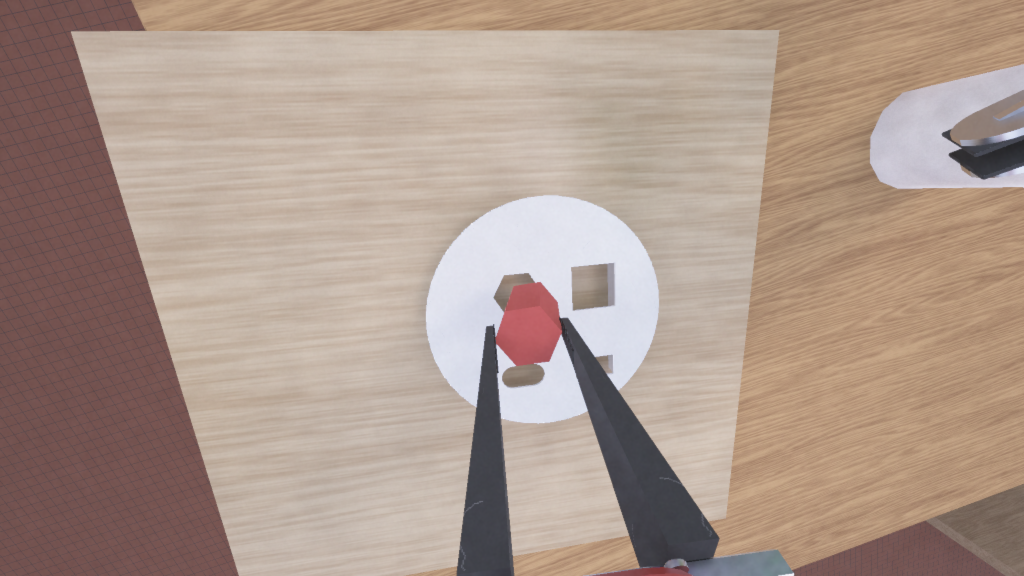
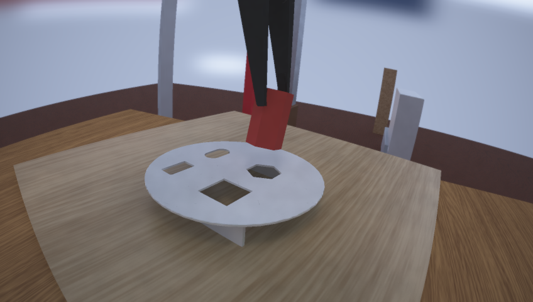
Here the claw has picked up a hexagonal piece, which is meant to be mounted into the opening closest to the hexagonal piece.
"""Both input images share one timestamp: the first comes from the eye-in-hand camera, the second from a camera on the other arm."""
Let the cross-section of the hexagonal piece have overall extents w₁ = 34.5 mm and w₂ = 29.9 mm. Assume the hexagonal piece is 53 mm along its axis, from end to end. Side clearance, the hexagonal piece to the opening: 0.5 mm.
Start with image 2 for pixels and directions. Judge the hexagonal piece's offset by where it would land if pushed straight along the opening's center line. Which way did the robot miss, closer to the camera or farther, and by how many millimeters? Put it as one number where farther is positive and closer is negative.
-3 mm
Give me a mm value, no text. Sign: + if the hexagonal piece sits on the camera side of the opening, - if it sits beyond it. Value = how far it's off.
3
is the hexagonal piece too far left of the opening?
yes
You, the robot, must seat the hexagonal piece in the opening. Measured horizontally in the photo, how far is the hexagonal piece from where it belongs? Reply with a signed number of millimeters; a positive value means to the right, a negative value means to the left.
-3 mm
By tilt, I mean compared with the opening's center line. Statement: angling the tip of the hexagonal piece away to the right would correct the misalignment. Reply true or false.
true
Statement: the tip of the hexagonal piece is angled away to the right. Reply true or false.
false
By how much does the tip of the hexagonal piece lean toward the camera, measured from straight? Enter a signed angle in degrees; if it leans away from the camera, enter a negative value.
10.5°
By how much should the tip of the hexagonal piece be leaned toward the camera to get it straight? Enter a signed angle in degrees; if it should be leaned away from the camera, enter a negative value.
-10.5°
